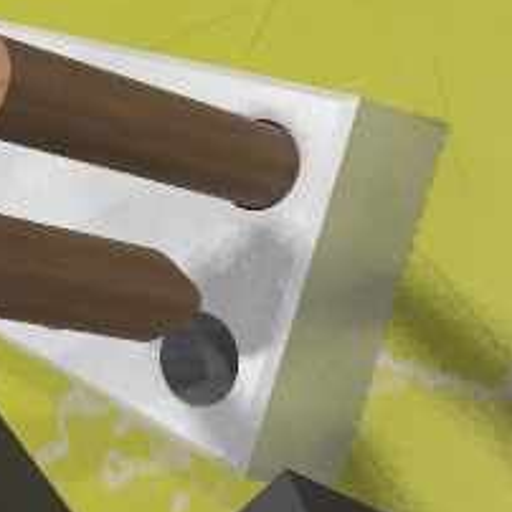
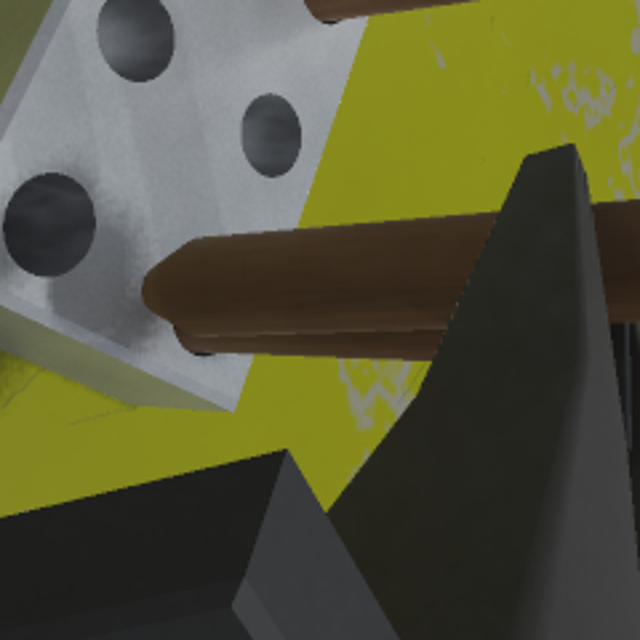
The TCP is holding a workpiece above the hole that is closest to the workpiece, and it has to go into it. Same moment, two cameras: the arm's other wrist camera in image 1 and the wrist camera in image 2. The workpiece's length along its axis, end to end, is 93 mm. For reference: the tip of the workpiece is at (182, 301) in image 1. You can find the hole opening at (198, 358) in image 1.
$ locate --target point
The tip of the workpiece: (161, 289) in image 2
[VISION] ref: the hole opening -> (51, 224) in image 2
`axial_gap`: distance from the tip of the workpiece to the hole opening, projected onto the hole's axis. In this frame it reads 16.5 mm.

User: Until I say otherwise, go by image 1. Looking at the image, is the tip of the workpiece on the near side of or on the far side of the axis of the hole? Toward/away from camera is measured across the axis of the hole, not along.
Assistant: near side

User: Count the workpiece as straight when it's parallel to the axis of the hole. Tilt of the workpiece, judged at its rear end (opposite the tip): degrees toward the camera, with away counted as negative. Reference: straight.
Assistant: -2.7°

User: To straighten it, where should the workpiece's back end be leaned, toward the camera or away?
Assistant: It should be leaned toward the camera.
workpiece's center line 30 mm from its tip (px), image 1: (43, 274)
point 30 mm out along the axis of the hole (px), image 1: (78, 341)
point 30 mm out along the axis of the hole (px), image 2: (190, 219)
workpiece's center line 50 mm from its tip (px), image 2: (435, 272)
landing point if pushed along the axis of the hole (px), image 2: (87, 288)
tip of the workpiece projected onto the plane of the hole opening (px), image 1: (245, 313)
